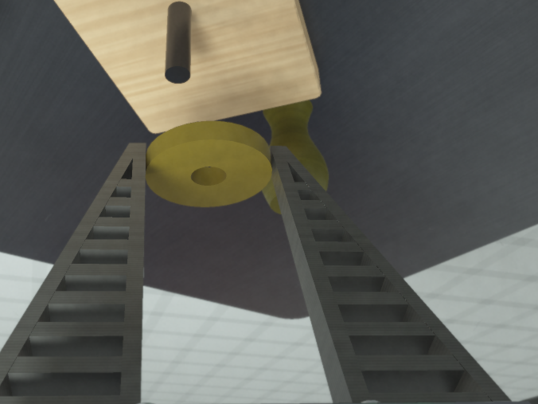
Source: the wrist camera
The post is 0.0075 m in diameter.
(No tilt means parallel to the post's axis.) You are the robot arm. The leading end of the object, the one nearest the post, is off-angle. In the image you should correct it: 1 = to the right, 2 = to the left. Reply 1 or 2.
1
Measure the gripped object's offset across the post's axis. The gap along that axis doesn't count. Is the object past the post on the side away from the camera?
Yes
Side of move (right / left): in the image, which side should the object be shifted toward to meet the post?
Left
